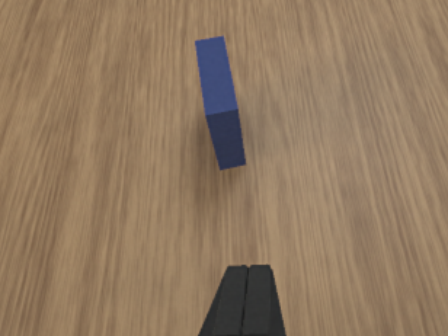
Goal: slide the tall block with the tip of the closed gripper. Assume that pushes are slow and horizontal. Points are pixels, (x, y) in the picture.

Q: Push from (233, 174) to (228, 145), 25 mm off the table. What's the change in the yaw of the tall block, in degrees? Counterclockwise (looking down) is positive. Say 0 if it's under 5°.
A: 0
